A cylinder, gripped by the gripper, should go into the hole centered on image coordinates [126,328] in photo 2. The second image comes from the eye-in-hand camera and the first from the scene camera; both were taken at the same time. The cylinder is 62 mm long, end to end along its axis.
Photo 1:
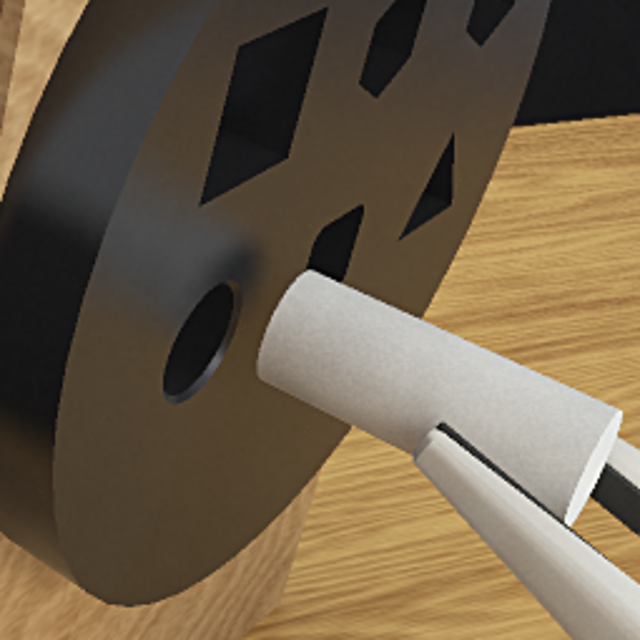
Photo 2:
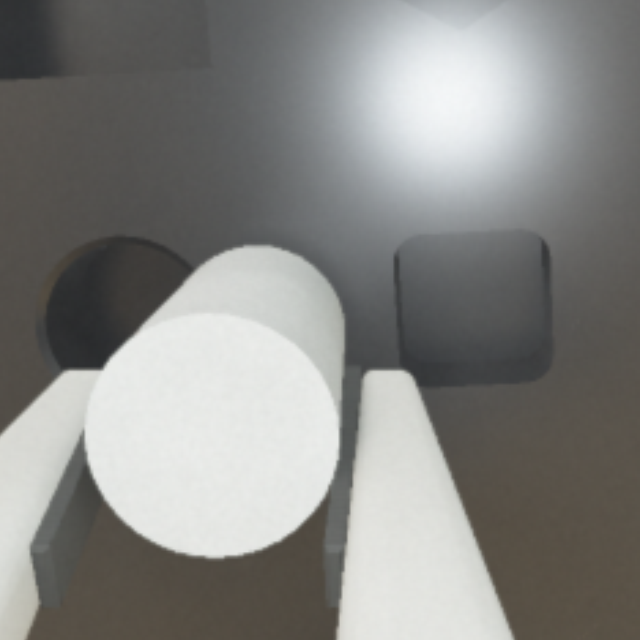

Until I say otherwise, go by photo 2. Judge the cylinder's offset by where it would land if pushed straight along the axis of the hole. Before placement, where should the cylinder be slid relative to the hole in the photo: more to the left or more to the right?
It should be slid more to the left.

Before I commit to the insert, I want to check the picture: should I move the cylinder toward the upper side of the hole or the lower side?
Move it toward the lower side in the picture.

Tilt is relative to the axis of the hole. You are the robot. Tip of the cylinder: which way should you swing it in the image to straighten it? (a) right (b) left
a

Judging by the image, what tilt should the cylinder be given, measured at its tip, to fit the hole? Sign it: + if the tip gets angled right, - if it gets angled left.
3.9°
